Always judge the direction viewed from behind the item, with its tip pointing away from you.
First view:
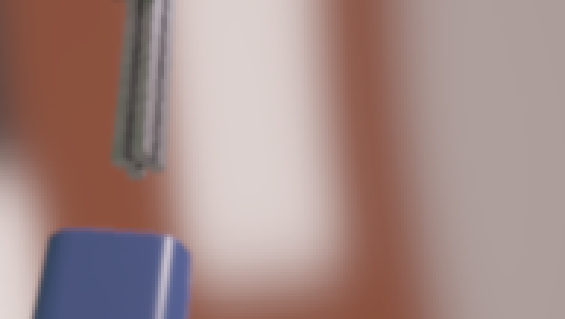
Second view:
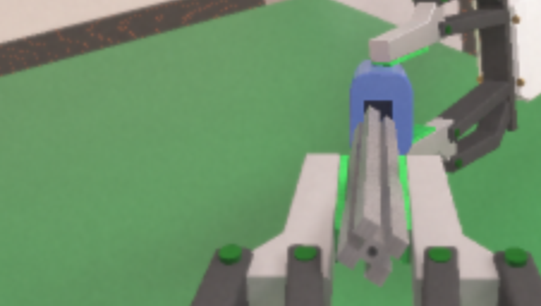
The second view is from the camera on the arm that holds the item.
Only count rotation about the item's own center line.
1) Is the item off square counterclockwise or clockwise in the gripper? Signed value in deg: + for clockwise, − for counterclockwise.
31.7
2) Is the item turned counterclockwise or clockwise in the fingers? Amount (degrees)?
31.7° clockwise
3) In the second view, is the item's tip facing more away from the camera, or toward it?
away
